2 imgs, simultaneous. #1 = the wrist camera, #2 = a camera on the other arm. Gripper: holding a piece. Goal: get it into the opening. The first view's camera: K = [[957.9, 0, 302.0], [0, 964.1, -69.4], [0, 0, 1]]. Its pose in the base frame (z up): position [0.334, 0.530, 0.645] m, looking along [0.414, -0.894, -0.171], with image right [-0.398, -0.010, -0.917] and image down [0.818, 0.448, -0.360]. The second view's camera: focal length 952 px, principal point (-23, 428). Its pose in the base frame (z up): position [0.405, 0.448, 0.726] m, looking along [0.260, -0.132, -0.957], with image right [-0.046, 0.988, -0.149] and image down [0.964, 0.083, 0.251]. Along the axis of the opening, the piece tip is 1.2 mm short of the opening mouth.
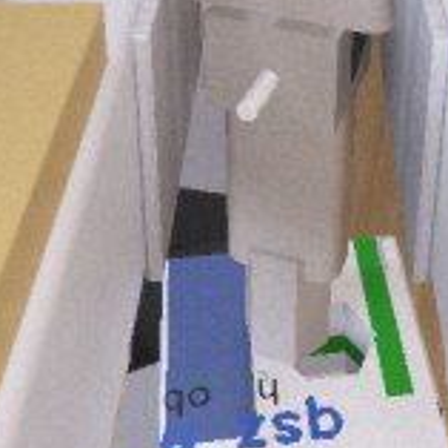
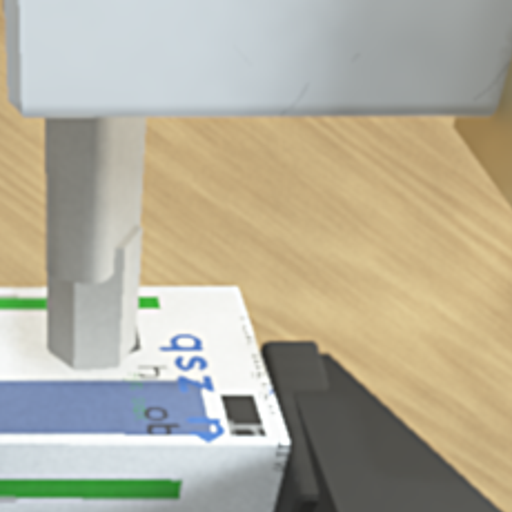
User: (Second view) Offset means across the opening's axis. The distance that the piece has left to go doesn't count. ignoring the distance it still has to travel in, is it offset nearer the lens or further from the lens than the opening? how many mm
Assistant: nearer the lens, 4.9 mm

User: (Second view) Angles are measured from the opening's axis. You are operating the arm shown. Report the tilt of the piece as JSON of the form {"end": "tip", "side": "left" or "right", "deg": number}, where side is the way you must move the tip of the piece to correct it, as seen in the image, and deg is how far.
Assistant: {"end": "tip", "side": "left", "deg": 2}

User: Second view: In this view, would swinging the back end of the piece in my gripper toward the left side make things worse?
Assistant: Yes

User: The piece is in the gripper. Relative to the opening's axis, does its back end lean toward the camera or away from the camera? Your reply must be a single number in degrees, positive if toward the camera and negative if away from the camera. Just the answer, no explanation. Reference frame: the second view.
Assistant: -3

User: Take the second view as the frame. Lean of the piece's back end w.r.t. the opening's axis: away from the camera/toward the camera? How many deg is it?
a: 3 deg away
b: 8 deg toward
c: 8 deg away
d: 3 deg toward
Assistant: a

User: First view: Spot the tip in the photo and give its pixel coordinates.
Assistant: (286, 331)

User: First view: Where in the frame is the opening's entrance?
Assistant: (325, 339)

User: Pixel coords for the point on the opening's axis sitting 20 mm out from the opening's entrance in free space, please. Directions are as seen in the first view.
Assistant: (322, 217)

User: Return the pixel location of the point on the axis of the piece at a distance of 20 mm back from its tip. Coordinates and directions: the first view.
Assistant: (288, 203)

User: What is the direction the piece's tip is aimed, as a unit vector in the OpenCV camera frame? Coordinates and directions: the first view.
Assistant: [-0.02, 0.91, 0.41]

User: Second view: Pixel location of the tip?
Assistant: (91, 349)

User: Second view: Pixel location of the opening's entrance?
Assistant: (95, 335)

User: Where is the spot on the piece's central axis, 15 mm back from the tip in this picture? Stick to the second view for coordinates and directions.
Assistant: (93, 238)

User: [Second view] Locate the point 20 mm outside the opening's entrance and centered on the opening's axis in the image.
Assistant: (105, 191)

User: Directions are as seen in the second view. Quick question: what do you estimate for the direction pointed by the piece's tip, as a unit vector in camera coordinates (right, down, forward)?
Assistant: [0.05, 0.80, 0.60]

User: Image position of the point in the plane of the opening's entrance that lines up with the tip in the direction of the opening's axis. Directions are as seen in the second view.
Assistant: (90, 357)

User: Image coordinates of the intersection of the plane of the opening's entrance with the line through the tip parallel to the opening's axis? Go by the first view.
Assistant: (287, 337)
